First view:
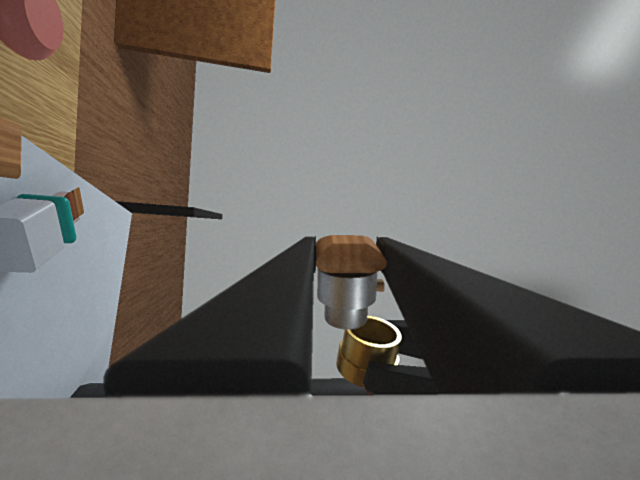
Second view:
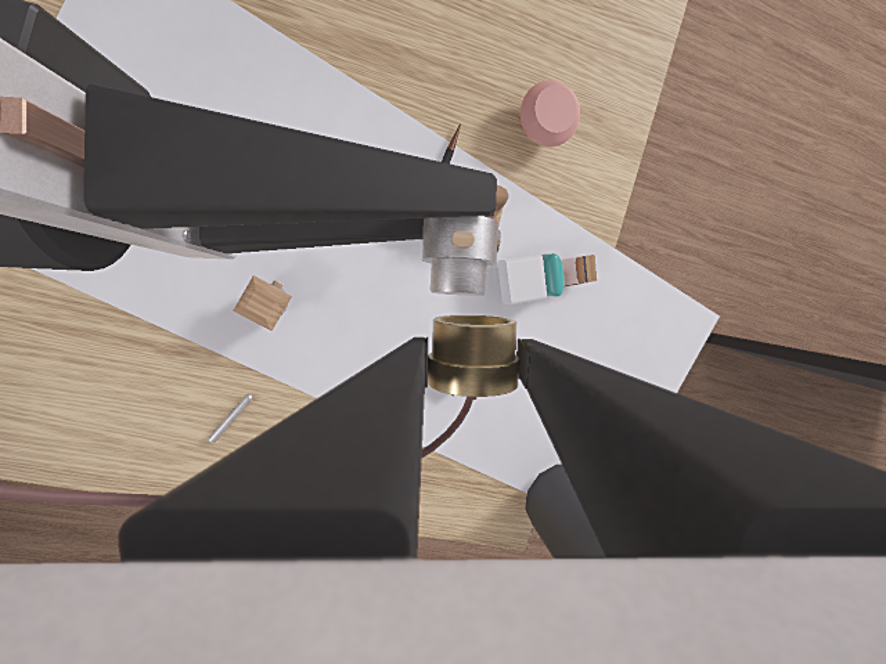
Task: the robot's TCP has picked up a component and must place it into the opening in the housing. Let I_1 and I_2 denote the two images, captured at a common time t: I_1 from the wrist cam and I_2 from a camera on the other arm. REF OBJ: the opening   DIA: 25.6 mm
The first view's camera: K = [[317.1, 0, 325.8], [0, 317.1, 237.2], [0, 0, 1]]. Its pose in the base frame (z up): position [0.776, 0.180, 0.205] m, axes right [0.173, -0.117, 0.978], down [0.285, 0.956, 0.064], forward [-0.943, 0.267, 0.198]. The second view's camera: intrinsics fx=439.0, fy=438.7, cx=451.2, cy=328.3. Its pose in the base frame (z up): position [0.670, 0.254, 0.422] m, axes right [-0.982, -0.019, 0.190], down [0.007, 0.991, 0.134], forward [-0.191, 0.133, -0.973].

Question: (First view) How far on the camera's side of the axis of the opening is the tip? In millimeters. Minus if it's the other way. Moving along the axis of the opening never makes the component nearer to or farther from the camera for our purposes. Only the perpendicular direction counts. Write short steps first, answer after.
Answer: The first view: tip at [345, 318], opening at [373, 330]
The second view: tip at [457, 293], opening at [474, 319]
Let g be the gap along the axis, d the offset away from the first view's camera, and s the offset to the right in the first view
s ≈ -15.3 mm
In the first view it looks 2.2 mm out along the axis: 0.87 g + 0.49 d + 0.02 s = 2.2
In the second view it looks -7.0 mm across the axis (right is positive): 0.99 d - 0.13 s = -7.0
Solving: g = 8.0 mm, d = -9.1 mm
Answer: +9.1
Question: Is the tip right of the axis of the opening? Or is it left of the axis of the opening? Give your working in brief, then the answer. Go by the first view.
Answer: Tip at [345, 318], opening at [373, 330]
Gap along the axis ≈ 8.0 mm
Pushed straight in, it lands at [343, 332]
Its miss has a component of 28.9 px left
Scale that way ≈ 1.89 px/mm
Offset = 28.9 / 1.89 = 15.3 mm
Answer: Left
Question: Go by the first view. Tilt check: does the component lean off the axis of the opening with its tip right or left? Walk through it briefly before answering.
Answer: Tip at [345, 318]
30 mm back along its center line: [347, 263]
If it were straight, that would be at [355, 264]
The difference has a component of 7.6 px left
At about 2.03 px/mm, that's 7.6 / 2.03 = 3.7 mm
Its back end leans asin(3.7 / 30) = 7° that way, so its tip points right
Answer: Right
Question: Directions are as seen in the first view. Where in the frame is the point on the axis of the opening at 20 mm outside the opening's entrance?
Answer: [379, 296]
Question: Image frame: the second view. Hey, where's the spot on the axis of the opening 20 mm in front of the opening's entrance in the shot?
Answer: [476, 264]
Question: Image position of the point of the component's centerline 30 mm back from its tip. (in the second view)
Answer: [461, 218]
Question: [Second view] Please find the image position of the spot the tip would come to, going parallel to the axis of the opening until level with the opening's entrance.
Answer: [457, 313]
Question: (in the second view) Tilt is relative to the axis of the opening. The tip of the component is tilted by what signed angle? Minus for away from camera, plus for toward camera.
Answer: +7°
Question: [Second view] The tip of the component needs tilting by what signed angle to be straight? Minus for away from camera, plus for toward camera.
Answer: -7°
